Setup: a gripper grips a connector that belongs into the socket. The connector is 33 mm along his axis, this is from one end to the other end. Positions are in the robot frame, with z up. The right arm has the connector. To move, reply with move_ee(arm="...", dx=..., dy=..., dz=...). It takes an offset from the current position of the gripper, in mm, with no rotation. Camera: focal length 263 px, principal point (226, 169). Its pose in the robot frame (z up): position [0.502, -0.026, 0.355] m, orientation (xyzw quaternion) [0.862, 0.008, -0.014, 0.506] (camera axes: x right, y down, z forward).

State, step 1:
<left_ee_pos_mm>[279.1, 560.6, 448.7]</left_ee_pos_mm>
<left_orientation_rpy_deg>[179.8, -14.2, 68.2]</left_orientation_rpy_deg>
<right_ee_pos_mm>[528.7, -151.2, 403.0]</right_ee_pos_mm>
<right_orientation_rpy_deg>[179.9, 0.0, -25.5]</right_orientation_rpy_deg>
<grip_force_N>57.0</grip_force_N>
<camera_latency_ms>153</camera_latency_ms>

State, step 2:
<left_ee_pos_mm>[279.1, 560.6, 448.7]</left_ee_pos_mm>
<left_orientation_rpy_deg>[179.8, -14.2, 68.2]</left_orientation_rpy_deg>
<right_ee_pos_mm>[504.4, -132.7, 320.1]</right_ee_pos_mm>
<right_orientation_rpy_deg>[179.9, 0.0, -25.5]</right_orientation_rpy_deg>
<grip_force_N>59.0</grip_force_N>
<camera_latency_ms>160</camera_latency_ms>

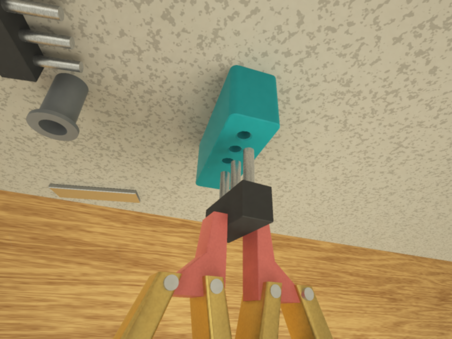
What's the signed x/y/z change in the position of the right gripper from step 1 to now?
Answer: [-24.3, 18.5, -82.9]

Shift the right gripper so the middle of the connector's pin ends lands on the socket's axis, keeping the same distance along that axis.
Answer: move_ee(arm="right", dx=-0.5, dy=-0.9, dz=0.0)
